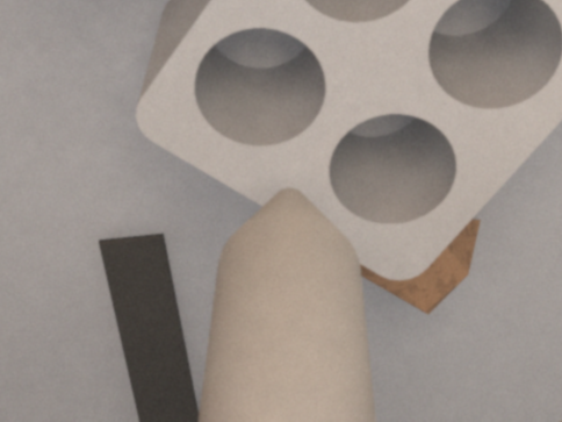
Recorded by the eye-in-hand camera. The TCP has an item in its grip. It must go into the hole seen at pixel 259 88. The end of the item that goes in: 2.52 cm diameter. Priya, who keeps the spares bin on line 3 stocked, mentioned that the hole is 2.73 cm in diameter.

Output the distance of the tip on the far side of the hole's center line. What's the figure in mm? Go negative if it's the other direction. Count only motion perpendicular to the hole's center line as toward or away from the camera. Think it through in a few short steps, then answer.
Tip at [289, 201], hole at [259, 88]
Gap along the axis ≈ 15.9 mm
Pushed straight in, it lands at [288, 159]
Its miss has a component of 71.6 px farther from the camera
Scale that way ≈ 4.2 px/mm
Offset = 71.6 / 4.2 = 17.0 mm
=> +17.0
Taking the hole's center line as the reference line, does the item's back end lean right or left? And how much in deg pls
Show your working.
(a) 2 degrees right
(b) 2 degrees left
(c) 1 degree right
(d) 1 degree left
Tip at [289, 201]
50 mm back along its center line: [287, 389]
If it were straight, that would be at [298, 390]
The difference has a component of 10.7 px left
At about 6.73 px/mm, that's 10.7 / 6.73 = 1.6 mm
Its back end leans asin(1.6 / 50) = 2° that way, so its tip points right
=> b
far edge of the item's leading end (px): [290, 214]
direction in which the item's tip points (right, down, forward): [0.05, -0.36, 0.93]
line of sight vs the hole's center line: 27 degrees
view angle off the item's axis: 33 degrees
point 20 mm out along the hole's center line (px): [259, 136]
